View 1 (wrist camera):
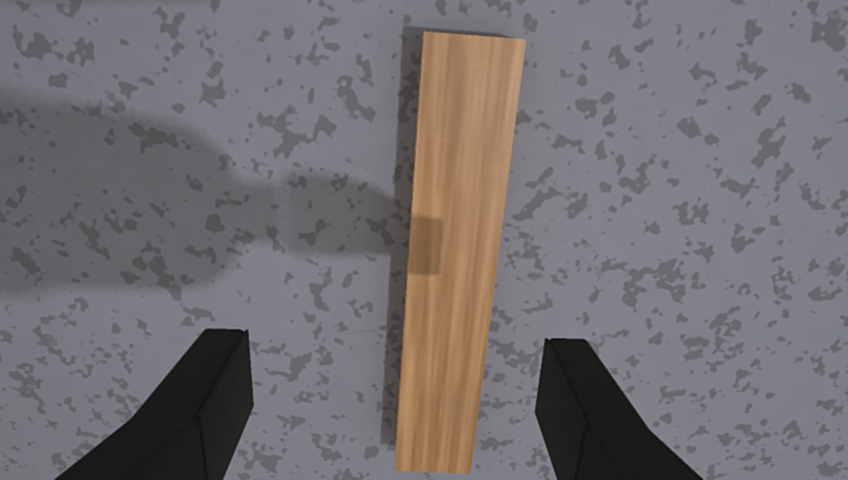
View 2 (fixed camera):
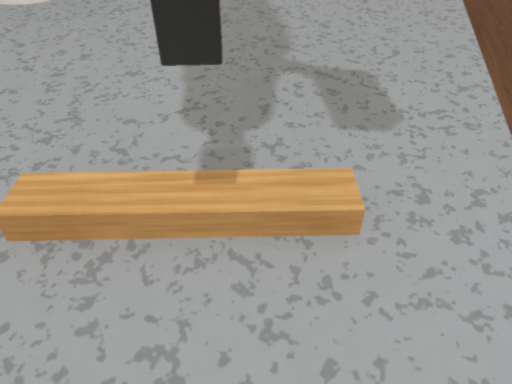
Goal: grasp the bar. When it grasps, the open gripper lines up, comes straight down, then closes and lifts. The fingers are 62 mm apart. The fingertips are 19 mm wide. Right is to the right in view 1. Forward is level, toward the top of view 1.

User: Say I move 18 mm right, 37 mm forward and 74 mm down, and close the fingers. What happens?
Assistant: It's held firmly, and lifts cleanly.
